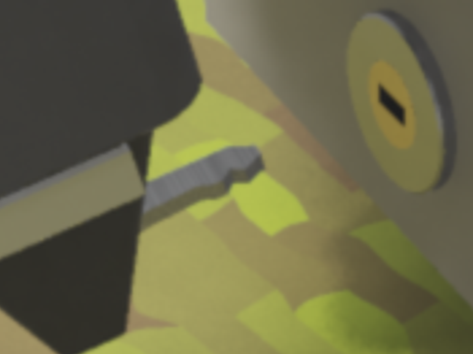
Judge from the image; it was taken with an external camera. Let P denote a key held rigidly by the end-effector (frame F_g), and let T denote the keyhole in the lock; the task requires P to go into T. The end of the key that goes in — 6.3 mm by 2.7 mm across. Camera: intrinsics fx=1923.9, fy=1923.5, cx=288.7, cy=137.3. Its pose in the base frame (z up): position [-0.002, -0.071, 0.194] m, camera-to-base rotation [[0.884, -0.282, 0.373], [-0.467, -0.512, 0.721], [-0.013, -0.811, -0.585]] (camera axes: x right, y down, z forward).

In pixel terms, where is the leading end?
[260, 156]

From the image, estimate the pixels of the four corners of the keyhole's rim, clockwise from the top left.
[378, 82], [405, 108], [404, 128], [378, 102]

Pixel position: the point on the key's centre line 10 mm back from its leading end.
[191, 187]

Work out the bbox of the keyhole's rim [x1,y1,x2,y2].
[378, 82, 405, 128]

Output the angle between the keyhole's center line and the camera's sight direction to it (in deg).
65

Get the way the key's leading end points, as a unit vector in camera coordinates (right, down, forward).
[0.90, -0.40, 0.16]

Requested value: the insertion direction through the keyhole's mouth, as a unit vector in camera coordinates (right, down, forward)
[0.88, -0.28, 0.37]

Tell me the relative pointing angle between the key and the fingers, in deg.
90

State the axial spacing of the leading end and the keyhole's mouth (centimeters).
1.98

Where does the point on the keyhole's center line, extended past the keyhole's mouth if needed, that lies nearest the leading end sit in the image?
[260, 147]

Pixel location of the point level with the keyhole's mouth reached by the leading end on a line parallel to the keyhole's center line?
[391, 114]

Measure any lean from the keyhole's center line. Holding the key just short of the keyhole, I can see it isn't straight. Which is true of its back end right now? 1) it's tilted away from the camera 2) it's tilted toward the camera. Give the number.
1

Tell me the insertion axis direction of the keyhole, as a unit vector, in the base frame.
[1.00, 0.00, 0.00]

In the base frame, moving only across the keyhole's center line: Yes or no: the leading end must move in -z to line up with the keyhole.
No

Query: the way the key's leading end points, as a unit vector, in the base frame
[0.97, -0.10, 0.22]

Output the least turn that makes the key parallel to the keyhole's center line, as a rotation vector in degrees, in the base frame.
[0, 13, 6]

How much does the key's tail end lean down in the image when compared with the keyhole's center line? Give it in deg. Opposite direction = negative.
6

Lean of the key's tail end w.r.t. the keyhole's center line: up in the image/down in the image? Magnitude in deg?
6 degrees down
